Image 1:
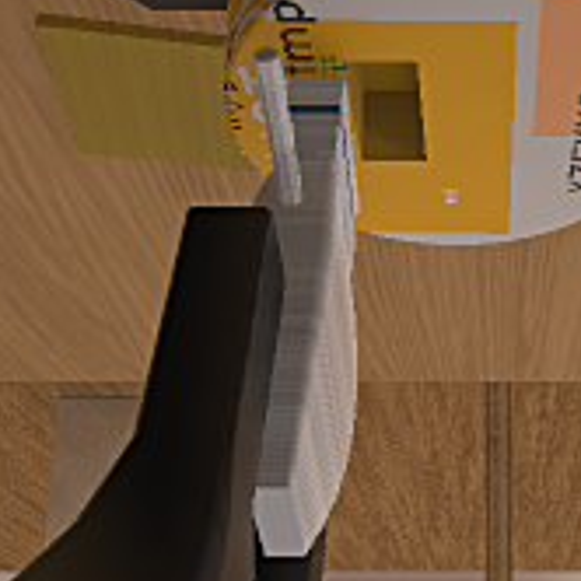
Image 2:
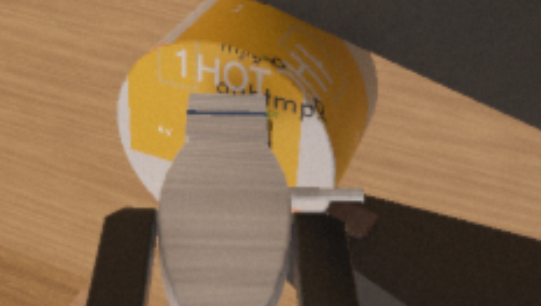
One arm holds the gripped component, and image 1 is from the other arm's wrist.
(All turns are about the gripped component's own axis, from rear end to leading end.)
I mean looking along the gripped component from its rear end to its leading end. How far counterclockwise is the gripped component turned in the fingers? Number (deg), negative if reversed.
0.0

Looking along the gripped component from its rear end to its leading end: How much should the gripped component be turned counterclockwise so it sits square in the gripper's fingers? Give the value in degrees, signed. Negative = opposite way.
0.0

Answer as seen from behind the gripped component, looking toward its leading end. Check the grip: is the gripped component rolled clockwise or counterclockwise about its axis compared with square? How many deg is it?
0.0°

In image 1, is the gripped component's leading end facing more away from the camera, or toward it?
Away
